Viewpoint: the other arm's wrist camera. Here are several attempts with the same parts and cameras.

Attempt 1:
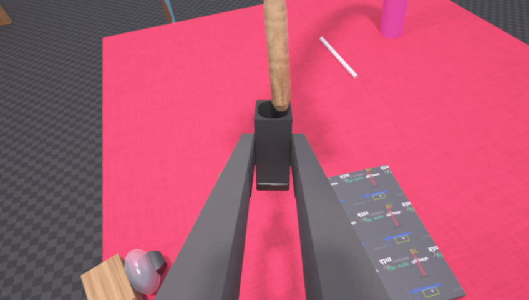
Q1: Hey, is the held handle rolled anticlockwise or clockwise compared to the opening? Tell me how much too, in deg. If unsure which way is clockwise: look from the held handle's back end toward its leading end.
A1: 11° clockwise
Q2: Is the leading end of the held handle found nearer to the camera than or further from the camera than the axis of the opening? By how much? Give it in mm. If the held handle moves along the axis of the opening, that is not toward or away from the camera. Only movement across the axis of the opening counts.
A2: 2.6 mm nearer
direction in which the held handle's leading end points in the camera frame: [0.09, 0.83, 0.54]

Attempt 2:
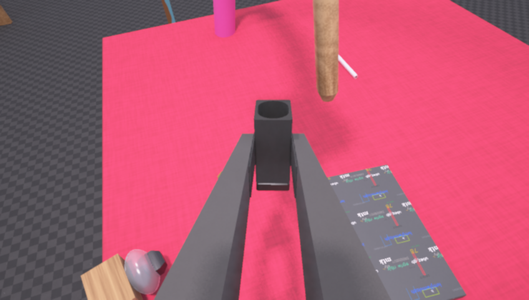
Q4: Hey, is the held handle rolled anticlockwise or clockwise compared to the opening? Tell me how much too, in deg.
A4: 1° anticlockwise
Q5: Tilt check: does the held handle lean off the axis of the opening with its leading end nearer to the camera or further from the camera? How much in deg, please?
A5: 4° further
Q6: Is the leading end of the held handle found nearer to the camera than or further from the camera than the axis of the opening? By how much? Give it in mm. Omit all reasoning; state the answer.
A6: 12.1 mm nearer
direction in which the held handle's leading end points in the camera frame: [0.14, 0.80, 0.59]

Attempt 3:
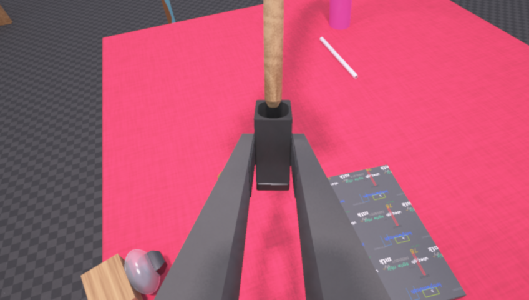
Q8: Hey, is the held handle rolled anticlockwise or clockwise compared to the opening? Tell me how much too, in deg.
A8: 0°
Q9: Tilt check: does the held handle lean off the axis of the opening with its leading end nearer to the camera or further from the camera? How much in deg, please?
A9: 0°
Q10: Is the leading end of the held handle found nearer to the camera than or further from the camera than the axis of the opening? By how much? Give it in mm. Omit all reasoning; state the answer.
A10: 0.0 mm
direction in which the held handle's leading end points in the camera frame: [0.01, 0.84, 0.55]

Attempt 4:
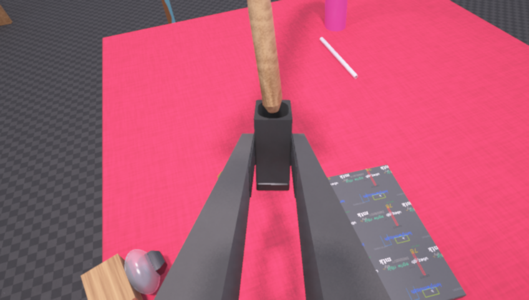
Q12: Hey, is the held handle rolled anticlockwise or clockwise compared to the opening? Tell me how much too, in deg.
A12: 9° clockwise
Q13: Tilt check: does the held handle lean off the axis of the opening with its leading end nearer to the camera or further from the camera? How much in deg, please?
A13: 1° nearer
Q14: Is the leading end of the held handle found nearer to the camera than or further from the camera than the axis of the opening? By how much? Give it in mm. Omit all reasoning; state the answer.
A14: 6.4 mm nearer
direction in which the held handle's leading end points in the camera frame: [0.14, 0.84, 0.53]

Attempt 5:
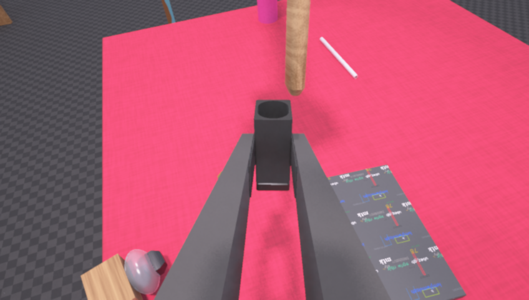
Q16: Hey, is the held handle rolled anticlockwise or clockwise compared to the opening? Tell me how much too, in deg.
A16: 17° anticlockwise
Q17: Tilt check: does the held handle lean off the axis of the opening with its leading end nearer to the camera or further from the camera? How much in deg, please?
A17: 0°
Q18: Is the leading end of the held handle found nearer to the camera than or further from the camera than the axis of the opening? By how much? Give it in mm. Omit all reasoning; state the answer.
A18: 10.5 mm further
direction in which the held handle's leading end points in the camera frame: [0.01, 0.84, 0.55]

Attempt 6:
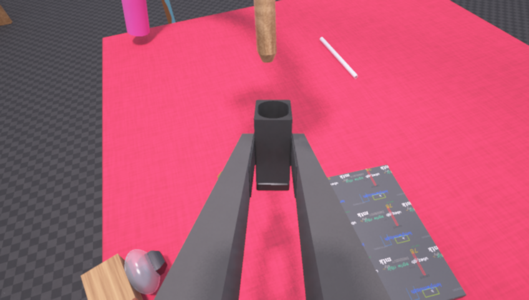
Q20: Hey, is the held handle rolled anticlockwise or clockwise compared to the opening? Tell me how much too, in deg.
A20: 10° anticlockwise
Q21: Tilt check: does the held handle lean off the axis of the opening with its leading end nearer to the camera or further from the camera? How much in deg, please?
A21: 0°
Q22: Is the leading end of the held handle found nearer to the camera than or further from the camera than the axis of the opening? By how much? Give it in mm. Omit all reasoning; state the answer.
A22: 4.2 mm further
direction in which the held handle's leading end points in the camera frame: [0.05, 0.83, 0.55]
